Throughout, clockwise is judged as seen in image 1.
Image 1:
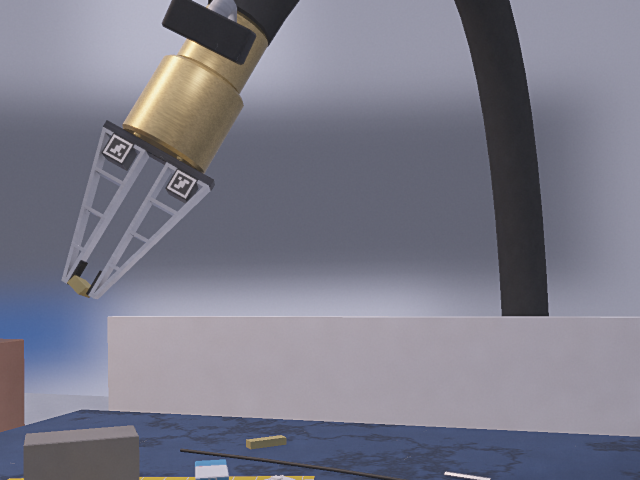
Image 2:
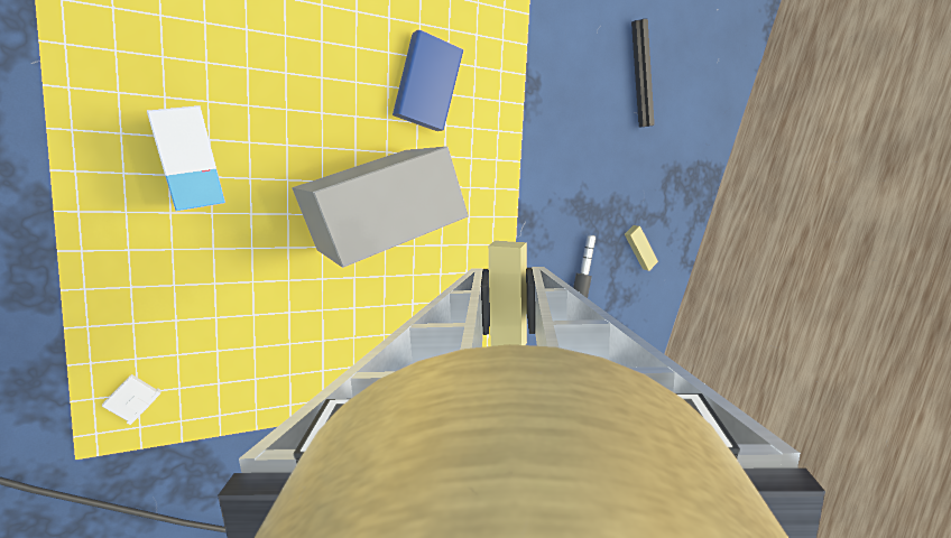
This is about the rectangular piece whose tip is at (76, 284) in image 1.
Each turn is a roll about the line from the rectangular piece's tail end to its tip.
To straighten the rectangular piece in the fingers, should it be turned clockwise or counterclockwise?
counterclockwise
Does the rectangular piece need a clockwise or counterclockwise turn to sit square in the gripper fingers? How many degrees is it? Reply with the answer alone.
counterclockwise, 18 deg
